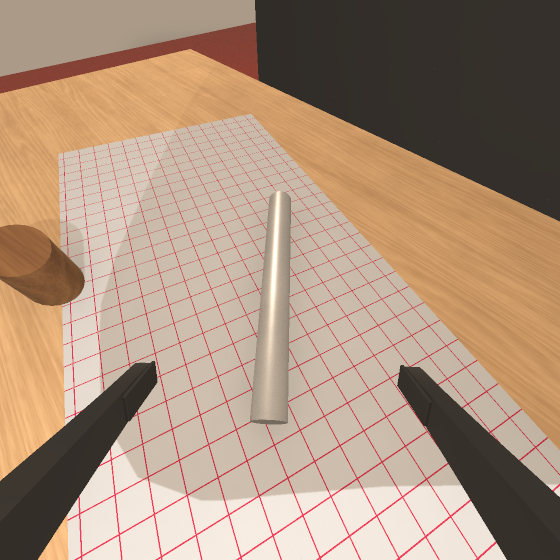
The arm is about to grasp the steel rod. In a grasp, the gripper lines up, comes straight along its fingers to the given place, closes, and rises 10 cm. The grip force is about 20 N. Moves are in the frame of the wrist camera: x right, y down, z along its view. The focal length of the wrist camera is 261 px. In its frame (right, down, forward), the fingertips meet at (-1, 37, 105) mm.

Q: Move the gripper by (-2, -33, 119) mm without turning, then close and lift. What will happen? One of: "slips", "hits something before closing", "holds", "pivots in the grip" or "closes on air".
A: holds

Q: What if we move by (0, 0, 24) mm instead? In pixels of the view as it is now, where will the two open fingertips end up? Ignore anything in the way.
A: (179, 354) and (376, 357)

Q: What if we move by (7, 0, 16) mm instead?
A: (188, 359) and (398, 362)
